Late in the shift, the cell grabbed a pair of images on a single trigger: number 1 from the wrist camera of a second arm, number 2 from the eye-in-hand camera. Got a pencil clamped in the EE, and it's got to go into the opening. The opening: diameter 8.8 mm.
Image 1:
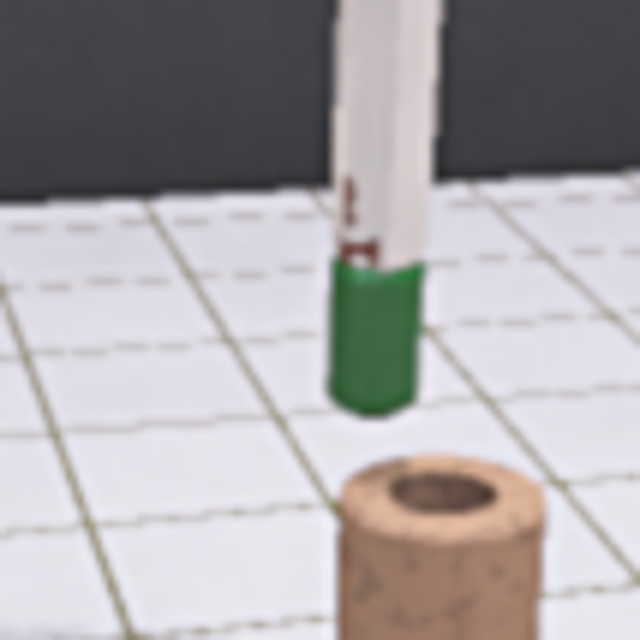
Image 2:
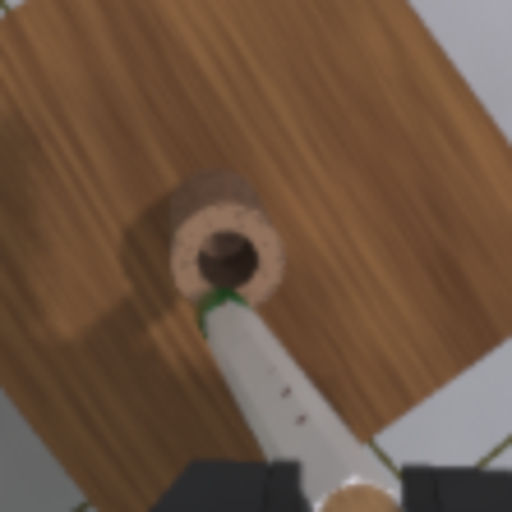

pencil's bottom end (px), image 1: (371, 405)
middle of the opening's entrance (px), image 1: (442, 492)
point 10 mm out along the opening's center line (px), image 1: (447, 373)
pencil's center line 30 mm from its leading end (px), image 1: (387, 37)
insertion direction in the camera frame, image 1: [-0.03, 0.93, 0.36]
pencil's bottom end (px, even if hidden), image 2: (221, 313)
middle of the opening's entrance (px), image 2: (227, 260)
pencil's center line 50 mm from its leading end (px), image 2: (261, 375)
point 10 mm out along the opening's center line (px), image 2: (230, 270)
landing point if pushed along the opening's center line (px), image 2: (220, 306)
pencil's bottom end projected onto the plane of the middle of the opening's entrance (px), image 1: (369, 472)
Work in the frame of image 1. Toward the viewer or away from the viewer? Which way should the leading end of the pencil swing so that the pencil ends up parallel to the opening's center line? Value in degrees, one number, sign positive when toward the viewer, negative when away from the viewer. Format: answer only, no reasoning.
+4
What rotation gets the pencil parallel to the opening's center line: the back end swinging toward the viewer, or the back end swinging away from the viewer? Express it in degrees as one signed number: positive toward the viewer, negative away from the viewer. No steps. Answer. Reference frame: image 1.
-4
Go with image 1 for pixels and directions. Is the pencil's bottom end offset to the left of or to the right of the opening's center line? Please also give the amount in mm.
left, 5.8 mm
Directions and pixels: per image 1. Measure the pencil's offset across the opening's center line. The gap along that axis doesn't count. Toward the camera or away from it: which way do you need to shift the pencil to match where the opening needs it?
Toward
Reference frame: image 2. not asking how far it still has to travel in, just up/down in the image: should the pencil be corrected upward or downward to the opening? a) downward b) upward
b
